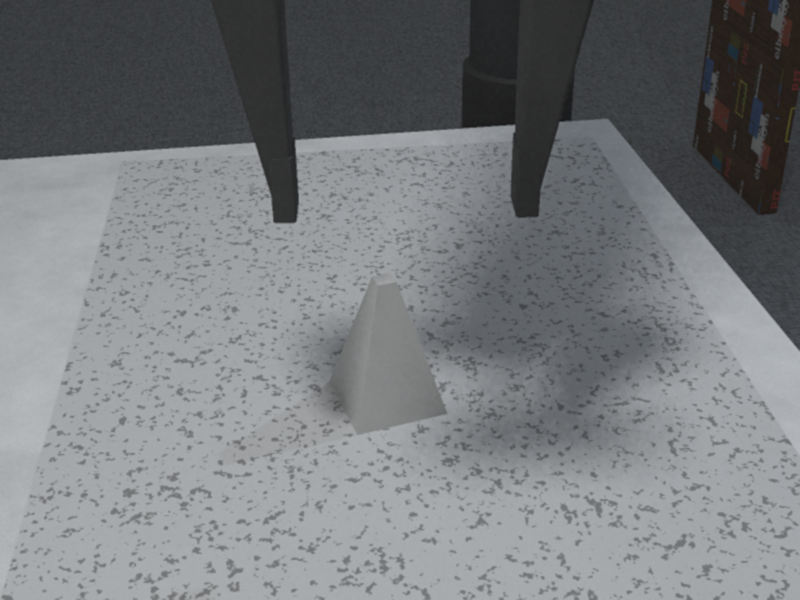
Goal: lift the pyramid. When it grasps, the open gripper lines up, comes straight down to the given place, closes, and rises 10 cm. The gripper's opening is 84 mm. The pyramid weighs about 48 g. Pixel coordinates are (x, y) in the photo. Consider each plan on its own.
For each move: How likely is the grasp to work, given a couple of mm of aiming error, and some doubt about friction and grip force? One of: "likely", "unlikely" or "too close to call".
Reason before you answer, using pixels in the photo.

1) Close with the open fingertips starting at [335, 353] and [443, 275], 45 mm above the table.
Way in: clear.
The fingers overlap it by 20 mm from their tips.
Width at the pads: 26 mm
Once gripped, the pads press on it about 20° from head-on.
Weight: about 48 g
Center of mass: [386, 363], 0 mm horizontally from the middle of where it's gripped
The pads can hold that.
Answer: likely

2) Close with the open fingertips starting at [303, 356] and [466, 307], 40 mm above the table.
Way in: clear.
The fingers overlap it by 25 mm from their tips.
Width at the pads: 24 mm
Once gripped, the pads press on it about 15° from head-on.
Weight: about 48 g
Center of mass: [386, 363], 4 mm horizontally from the middle of where it's gripped
The pads can hold that.
Answer: likely

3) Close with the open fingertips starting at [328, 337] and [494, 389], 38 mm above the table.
Way in: clear.
The fingers overlap it by 19 mm from their tips.
They meet a corner or a slope.
That's too steep for friction to hold.
Answer: unlikely
